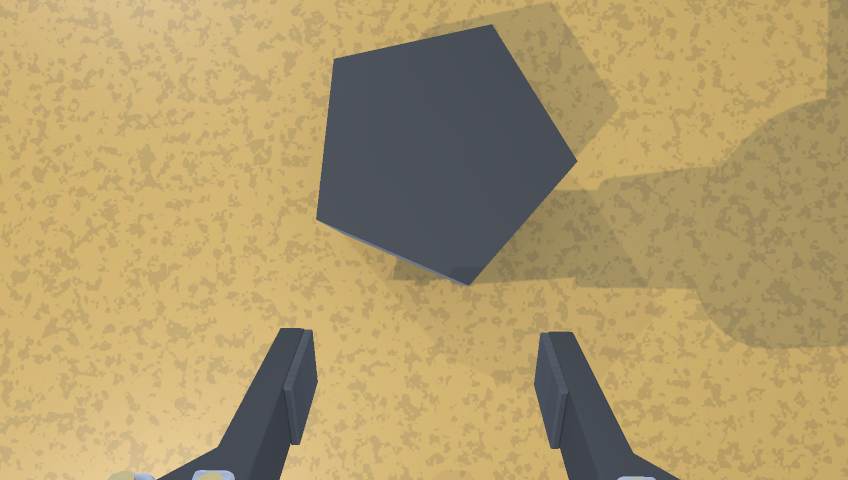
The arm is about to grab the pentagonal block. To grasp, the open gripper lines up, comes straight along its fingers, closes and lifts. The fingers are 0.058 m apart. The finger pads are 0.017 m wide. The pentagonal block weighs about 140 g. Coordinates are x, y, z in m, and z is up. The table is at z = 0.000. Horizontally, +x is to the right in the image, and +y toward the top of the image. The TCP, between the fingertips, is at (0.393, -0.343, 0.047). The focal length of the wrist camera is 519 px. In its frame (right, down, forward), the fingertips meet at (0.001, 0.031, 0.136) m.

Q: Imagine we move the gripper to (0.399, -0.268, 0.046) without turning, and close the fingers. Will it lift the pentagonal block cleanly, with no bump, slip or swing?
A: No
